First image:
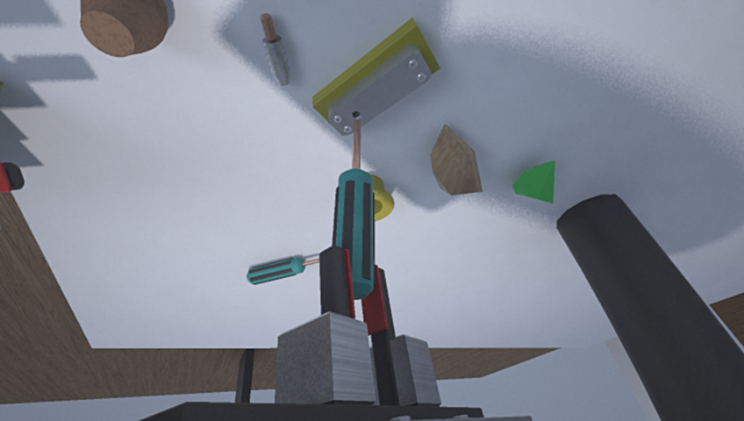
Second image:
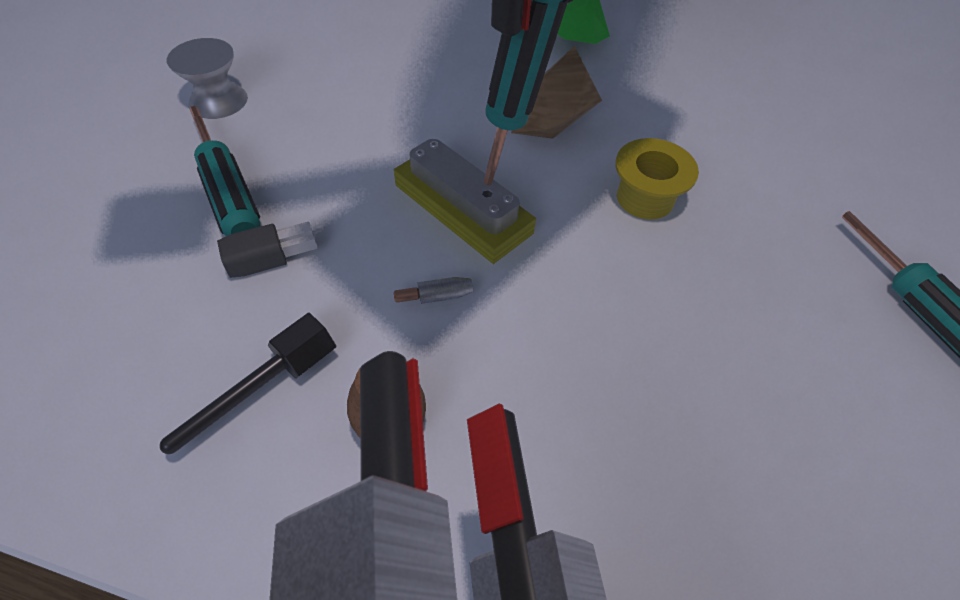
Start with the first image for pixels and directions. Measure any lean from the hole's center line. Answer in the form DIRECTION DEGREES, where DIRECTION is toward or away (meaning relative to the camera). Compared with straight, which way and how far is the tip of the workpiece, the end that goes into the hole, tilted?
toward 6

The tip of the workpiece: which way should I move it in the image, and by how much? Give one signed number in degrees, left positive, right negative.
8°

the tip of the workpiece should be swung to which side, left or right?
left

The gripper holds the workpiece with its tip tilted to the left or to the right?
The tip is tilted to the right.
